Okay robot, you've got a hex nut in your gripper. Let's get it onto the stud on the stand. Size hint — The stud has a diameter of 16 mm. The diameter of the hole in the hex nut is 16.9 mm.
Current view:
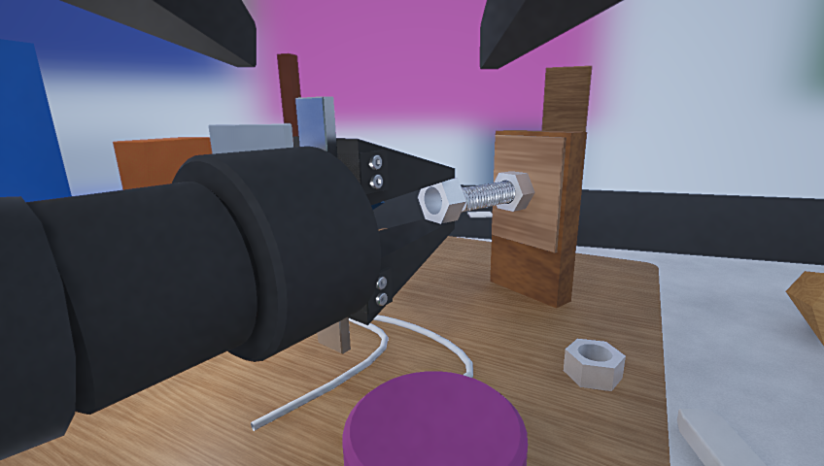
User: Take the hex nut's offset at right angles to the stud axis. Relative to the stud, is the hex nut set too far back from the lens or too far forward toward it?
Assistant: Too far forward toward the lens, 4.9 mm.
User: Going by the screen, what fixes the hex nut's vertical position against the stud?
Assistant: Bring it lower
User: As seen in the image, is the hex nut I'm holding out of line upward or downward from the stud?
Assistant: upward
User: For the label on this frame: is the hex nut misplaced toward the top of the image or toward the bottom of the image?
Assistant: Top
